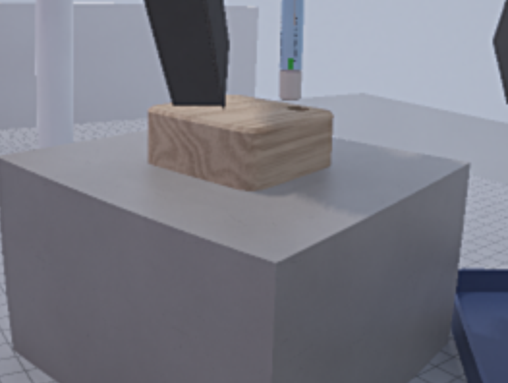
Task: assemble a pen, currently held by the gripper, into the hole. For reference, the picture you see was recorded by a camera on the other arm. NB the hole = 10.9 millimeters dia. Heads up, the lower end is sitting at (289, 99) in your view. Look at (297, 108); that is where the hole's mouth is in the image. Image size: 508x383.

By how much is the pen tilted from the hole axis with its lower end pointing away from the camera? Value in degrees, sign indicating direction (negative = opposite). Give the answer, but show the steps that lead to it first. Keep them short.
If it were straight, the pen would be seen about 81° from end-on
It's seen about 80° from end-on
Its back end leans 81 - 80 = 1° closer to the camera, so its lower end points farther from the camera
=> 1
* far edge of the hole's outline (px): (297, 106)
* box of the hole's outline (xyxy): [285, 106, 309, 110]
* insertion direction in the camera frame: [-0.05, 0.99, 0.10]
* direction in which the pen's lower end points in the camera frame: [-0.03, 0.99, 0.11]
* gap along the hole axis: 3.7 mm
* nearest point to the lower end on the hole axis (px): (297, 100)
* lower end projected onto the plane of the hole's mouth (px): (289, 107)
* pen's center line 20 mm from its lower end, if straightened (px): (291, 54)
